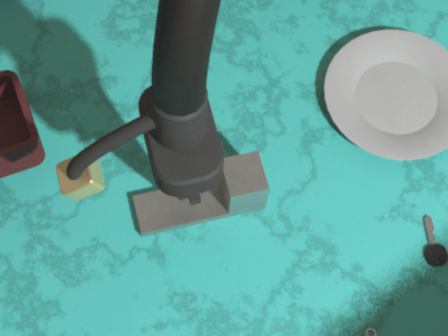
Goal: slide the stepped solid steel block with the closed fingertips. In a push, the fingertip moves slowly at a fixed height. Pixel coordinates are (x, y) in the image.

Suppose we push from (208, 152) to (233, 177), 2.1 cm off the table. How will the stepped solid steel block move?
It slides, and turns clockwise by about 15° (seen from above).
